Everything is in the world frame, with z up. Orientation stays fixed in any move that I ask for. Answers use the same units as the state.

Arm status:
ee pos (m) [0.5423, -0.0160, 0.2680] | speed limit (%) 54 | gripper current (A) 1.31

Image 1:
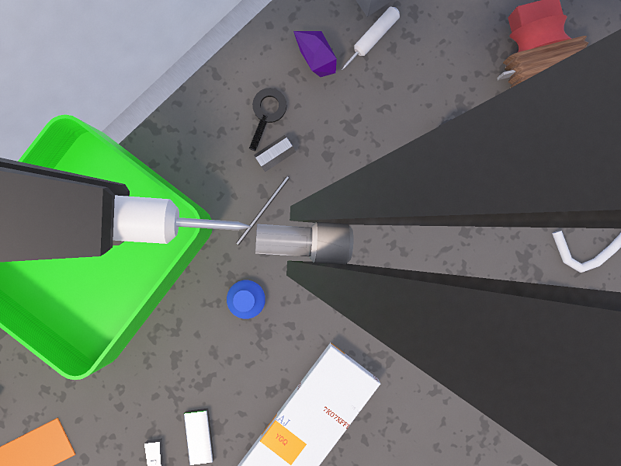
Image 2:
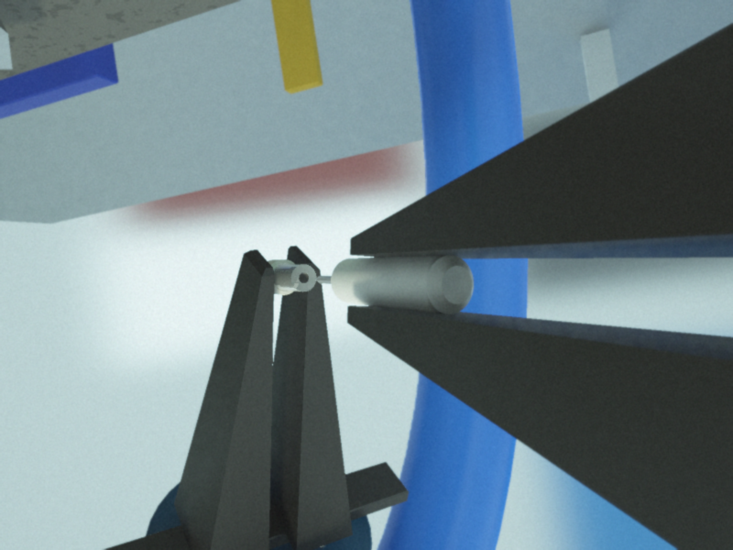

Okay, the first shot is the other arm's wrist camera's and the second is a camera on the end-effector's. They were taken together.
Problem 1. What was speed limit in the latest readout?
54%
